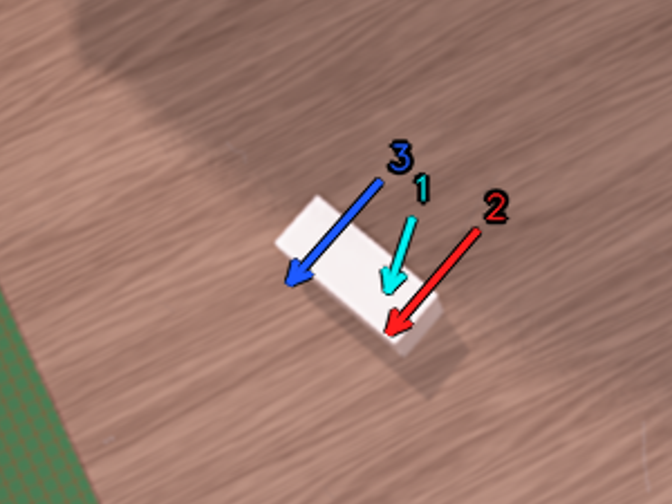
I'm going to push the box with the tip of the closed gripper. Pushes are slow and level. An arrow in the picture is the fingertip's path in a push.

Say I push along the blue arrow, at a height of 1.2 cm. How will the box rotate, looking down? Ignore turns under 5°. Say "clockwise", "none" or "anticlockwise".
anticlockwise
